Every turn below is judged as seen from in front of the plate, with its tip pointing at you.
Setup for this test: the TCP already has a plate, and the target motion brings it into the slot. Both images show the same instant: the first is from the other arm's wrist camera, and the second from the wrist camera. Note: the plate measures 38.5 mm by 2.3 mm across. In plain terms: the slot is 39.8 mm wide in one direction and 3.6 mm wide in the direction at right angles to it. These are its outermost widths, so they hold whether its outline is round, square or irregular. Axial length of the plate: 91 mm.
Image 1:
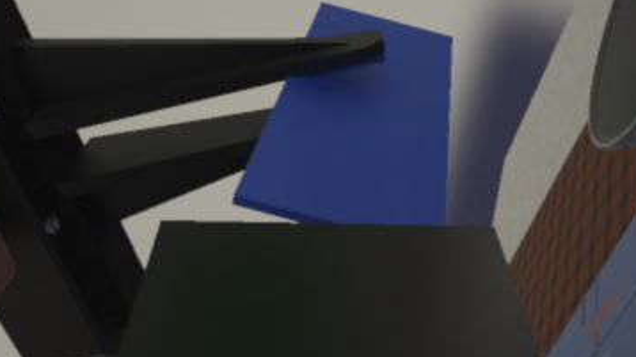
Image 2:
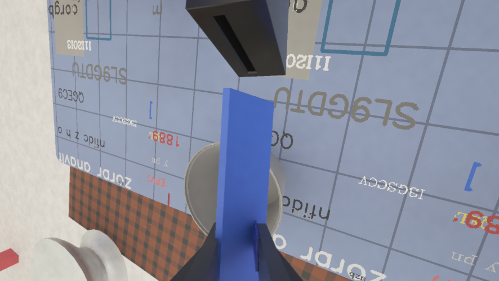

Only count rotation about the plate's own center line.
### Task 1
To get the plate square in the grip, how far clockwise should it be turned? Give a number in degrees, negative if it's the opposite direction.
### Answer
-27
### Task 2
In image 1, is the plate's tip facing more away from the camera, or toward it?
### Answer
toward
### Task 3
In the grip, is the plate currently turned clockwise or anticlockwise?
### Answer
clockwise
